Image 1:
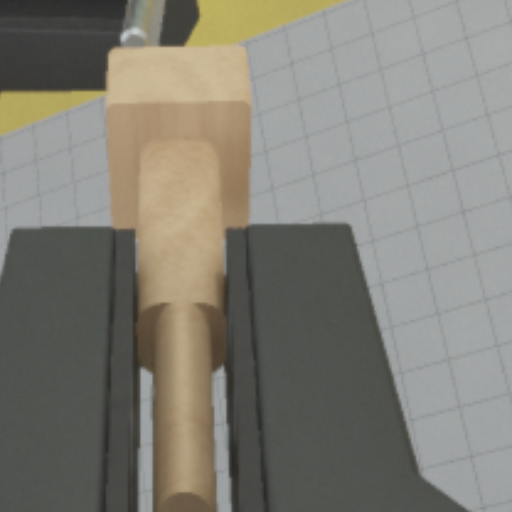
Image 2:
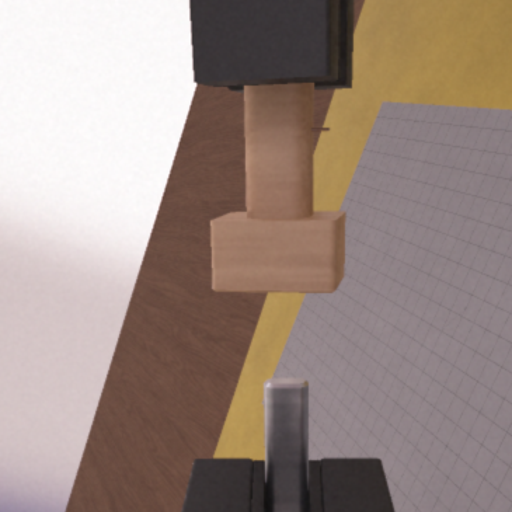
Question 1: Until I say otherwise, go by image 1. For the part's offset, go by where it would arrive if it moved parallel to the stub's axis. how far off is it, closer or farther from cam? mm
closer, 2 mm
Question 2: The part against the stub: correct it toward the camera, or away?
away
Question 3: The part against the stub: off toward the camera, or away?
toward the camera
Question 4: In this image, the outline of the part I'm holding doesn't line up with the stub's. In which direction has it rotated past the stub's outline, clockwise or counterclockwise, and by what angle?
Clockwise, 9.5°.
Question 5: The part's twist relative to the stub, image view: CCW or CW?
CW
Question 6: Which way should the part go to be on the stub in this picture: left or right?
left
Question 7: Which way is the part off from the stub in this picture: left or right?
right
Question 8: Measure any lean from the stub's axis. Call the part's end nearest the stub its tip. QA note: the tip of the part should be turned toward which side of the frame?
Right
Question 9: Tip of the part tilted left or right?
Left
